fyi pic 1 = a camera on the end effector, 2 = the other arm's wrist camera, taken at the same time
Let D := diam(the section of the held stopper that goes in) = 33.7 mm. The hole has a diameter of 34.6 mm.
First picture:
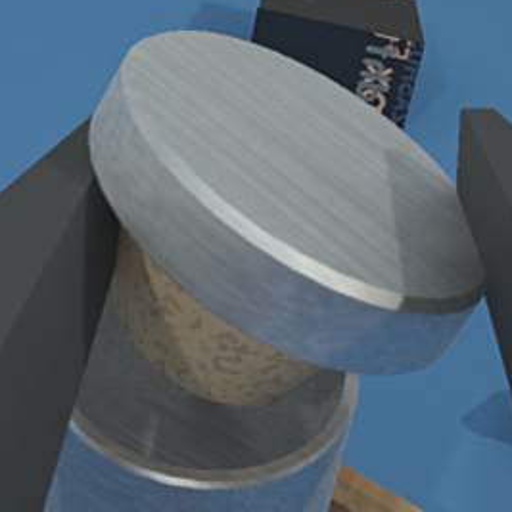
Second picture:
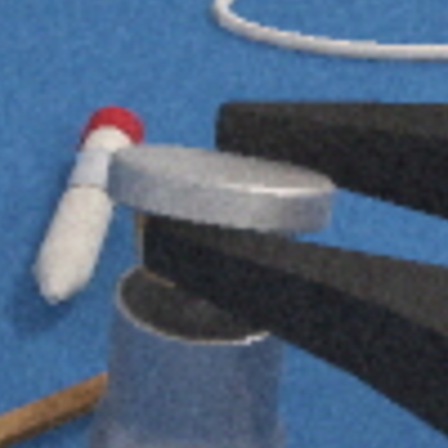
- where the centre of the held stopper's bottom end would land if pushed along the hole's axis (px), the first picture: (204, 341)

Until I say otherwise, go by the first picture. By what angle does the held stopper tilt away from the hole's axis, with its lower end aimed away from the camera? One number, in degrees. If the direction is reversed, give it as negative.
-2

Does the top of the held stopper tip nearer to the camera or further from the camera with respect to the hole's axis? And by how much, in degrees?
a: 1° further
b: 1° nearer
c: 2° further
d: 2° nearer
c
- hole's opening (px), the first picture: (205, 343)
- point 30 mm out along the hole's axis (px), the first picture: (251, 120)
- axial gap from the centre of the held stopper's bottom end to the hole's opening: 4.2 mm
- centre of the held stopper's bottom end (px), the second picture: (201, 279)

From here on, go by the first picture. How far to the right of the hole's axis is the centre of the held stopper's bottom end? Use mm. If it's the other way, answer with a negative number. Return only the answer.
-0.2

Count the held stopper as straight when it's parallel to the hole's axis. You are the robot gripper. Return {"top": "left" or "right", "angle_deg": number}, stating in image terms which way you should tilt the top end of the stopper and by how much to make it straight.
{"top": "left", "angle_deg": 18}

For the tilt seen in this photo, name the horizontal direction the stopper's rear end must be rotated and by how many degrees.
Left, 18°
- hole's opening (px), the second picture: (201, 295)
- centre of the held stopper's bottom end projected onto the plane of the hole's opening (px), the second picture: (200, 296)
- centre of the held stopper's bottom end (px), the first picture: (210, 312)
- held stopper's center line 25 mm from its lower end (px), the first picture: (314, 145)
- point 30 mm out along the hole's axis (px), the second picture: (214, 173)
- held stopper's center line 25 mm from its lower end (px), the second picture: (221, 166)

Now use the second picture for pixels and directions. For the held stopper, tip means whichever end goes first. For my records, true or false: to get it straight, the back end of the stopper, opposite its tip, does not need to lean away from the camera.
True

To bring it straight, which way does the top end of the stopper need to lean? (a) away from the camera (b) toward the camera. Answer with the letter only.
b

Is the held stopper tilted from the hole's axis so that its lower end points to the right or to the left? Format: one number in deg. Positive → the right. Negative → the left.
-4

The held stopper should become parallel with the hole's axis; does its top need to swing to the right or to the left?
left
